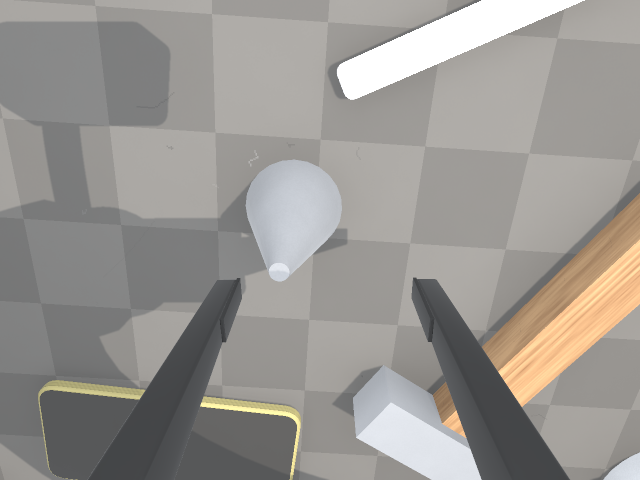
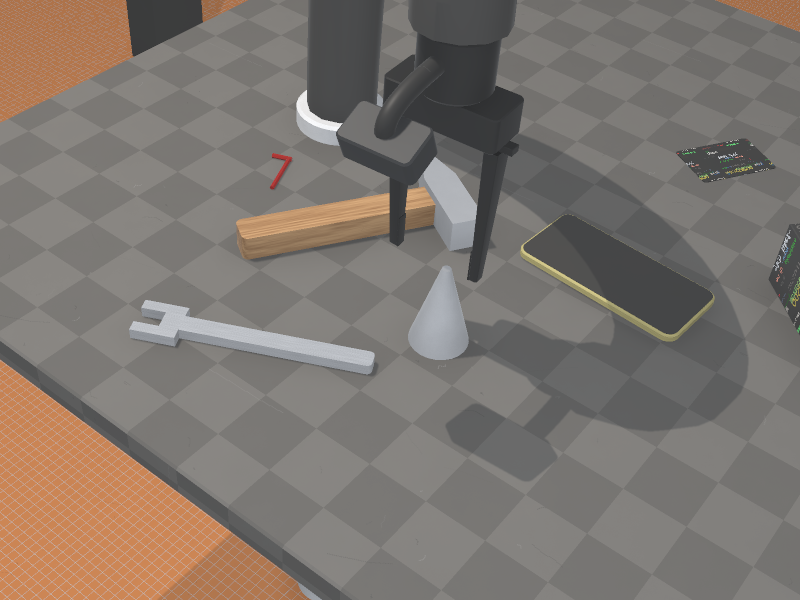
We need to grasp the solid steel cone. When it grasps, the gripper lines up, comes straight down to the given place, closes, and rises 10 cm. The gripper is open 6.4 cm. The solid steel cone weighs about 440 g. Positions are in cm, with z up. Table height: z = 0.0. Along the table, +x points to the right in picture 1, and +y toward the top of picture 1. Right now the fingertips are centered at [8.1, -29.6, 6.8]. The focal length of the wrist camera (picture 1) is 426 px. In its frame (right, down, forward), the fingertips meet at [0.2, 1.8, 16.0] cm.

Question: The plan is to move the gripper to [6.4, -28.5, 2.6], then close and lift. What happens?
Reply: It's held firmly, and lifts cleanly.

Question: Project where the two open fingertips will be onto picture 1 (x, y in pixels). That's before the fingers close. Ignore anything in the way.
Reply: [219, 224] and [358, 223]
